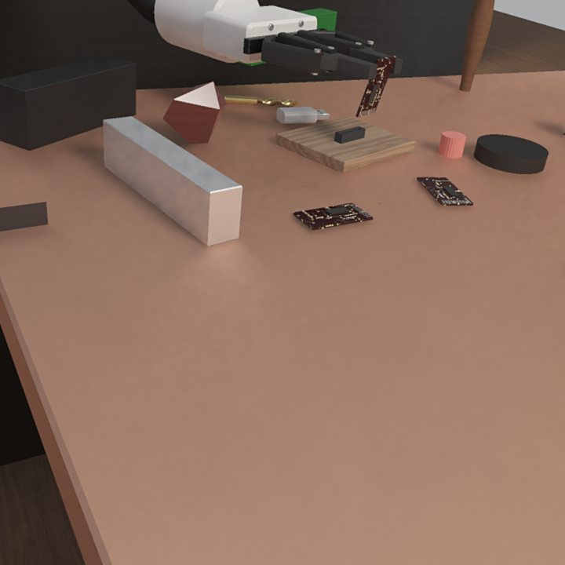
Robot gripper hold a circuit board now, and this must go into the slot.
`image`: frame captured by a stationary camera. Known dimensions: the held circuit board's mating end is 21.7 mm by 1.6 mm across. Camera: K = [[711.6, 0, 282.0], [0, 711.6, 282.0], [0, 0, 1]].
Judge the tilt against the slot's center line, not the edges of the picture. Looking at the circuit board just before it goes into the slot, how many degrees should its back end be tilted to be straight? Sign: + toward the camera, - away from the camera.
-8°

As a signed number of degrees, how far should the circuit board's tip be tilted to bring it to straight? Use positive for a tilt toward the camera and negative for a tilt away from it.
+8°

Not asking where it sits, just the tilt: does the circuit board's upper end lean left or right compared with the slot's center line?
Right

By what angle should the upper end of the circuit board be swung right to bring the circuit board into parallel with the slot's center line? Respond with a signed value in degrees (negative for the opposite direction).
-11

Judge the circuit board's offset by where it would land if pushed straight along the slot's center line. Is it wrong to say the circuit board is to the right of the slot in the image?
No

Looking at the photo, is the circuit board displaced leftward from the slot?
No

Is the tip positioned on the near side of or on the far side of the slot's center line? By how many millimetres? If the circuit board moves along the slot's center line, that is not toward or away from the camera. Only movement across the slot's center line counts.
Unclear from this view: somewhere between 10.0 mm to the near side and 1.0 mm to the far side. A closer look or another angle would help.
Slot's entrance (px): (350, 130)
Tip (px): (365, 114)
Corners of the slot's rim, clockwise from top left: (339, 132), (359, 127), (362, 128), (342, 133)
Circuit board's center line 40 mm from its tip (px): (385, 62)
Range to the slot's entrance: 53.5 cm
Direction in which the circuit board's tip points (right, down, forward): [-0.26, 0.74, 0.62]
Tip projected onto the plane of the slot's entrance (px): (362, 134)
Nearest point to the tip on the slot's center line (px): (353, 110)
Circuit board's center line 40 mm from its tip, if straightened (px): (374, 57)
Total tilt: 13°
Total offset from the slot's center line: 10.9 mm
